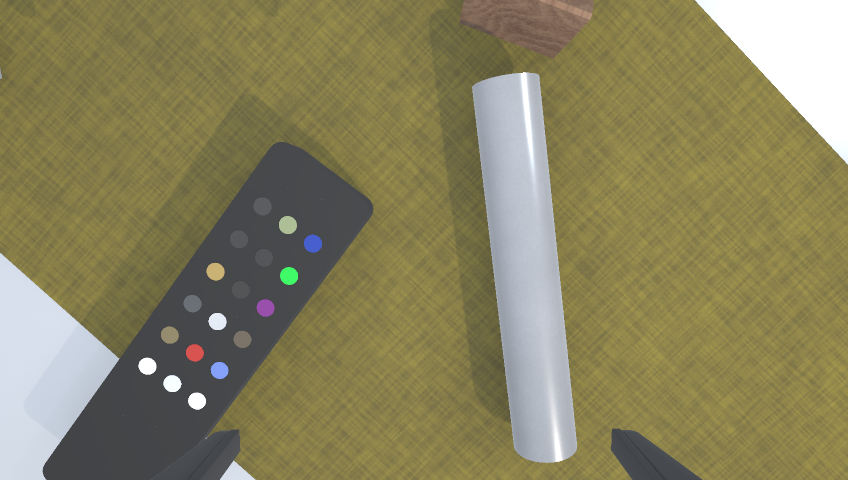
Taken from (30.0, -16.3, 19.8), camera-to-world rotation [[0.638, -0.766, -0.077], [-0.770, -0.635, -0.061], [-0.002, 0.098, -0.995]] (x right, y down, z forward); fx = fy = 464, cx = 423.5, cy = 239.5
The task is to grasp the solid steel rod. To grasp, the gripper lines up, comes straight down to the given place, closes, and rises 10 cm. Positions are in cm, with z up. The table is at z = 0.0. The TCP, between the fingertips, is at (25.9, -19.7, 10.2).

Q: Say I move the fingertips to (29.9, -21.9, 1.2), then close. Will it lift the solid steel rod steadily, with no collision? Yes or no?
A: Yes

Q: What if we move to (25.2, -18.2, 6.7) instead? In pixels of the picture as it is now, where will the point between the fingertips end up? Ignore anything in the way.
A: (370, 364)

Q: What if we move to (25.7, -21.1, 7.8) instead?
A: (459, 429)

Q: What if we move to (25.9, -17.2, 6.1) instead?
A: (361, 317)

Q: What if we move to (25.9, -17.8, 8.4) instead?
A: (365, 357)
